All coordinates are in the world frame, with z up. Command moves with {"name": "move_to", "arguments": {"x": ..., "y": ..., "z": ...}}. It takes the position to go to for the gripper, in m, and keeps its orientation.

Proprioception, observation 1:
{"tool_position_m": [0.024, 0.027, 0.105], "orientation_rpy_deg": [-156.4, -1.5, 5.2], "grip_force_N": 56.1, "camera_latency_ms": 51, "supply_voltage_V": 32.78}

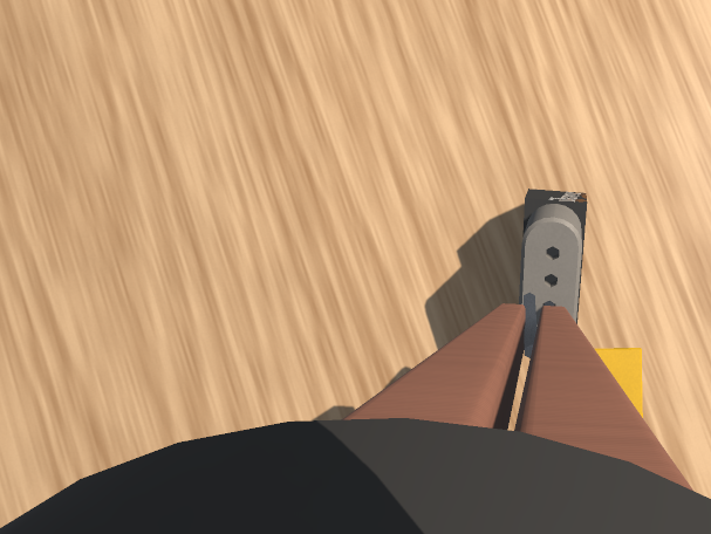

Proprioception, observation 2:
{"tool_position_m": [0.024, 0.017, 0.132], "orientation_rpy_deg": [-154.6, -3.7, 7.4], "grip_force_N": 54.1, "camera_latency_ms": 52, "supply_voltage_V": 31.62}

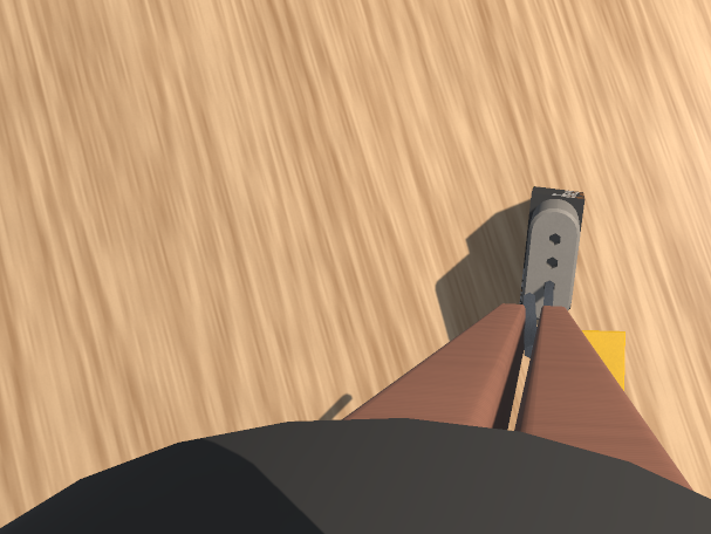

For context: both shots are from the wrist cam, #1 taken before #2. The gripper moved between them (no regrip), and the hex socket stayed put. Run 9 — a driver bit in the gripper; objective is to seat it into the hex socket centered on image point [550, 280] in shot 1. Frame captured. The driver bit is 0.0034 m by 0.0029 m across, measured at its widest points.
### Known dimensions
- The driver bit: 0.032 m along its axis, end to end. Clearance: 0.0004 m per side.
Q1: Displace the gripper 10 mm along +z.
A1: {"name": "move_to", "arguments": {"x": 0.024, "y": 0.017, "z": 0.142}}
